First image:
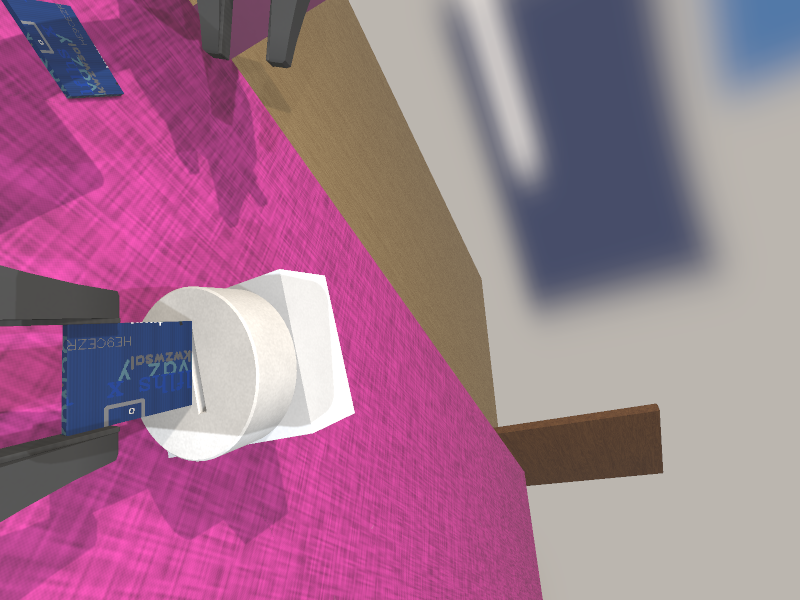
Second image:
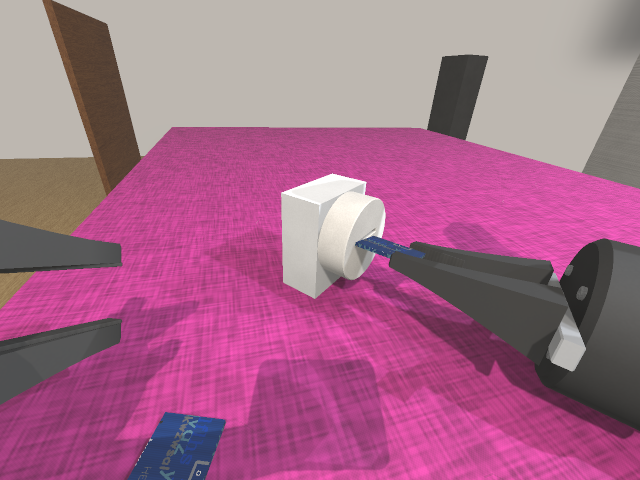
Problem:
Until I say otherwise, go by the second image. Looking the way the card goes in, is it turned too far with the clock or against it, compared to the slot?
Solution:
With it
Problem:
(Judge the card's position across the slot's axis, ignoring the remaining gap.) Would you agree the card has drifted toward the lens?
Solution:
Yes
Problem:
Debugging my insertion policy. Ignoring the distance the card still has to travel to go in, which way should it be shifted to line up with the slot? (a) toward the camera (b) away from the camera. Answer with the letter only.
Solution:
b
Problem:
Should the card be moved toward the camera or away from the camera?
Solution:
away from the camera
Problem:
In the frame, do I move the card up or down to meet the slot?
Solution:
up
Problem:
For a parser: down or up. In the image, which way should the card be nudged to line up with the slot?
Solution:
up
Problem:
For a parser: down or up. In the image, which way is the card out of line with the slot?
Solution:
down
